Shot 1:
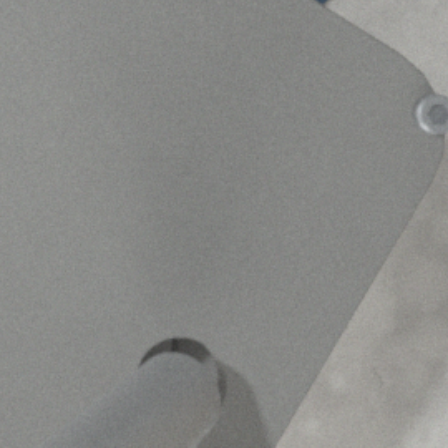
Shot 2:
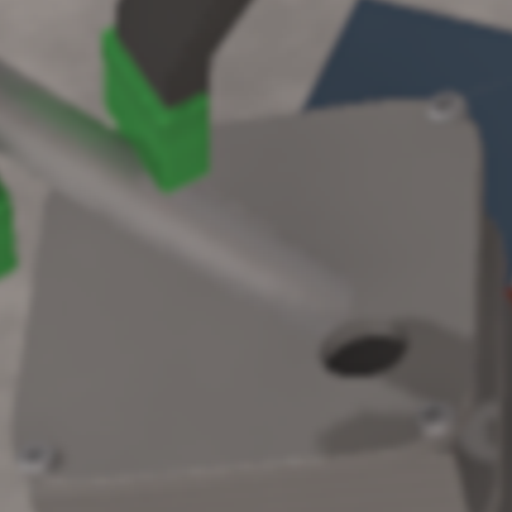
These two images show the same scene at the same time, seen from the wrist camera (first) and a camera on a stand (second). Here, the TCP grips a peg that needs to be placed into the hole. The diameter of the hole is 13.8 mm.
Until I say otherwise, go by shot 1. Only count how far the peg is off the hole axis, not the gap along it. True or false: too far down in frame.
False
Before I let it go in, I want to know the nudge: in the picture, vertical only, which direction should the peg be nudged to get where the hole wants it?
Down
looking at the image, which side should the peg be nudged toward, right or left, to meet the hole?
right
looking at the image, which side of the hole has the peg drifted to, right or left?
left
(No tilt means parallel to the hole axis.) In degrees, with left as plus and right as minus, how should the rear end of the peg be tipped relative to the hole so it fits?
-33°
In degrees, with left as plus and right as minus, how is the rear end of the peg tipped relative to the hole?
+33°
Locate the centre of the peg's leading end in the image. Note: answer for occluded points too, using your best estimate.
(178, 393)
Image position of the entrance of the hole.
(180, 384)
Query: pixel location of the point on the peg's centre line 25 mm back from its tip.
(125, 445)
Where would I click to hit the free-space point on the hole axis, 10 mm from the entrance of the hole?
(204, 404)
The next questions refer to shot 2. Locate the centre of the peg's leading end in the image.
(325, 304)
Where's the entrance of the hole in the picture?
(363, 348)
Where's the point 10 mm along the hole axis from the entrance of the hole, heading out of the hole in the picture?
(351, 300)
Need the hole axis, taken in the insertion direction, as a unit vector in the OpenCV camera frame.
[0.29, 0.74, 0.61]
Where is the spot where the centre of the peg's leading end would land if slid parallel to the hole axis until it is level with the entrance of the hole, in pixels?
(338, 353)
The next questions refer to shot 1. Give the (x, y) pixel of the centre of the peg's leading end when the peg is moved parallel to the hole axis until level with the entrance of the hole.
(156, 373)
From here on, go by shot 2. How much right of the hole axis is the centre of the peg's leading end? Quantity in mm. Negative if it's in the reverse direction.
-4.0
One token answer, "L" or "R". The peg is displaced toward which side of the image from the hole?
L
